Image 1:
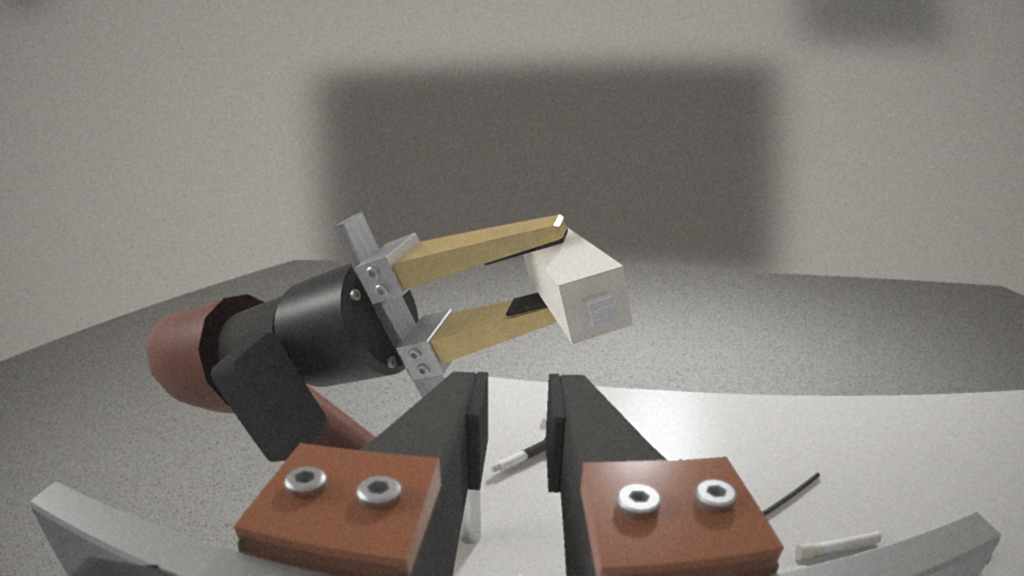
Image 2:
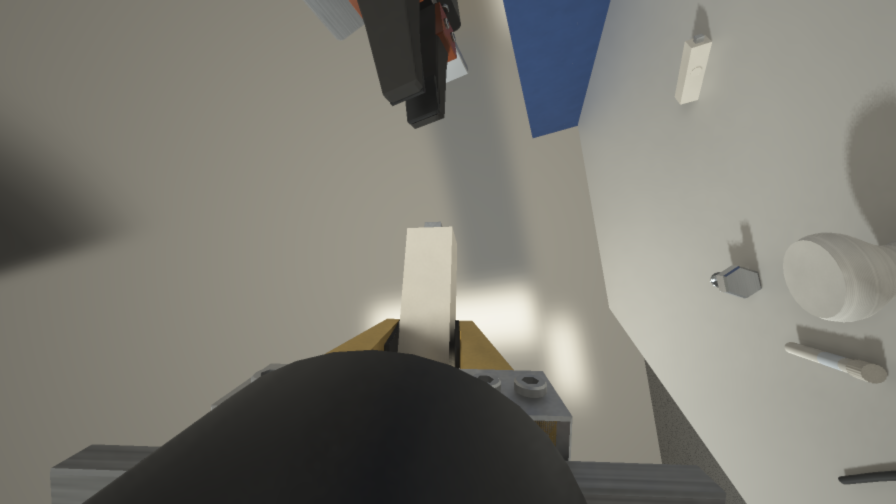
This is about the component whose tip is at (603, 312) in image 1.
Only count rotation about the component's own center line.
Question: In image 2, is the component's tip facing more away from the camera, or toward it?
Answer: Away
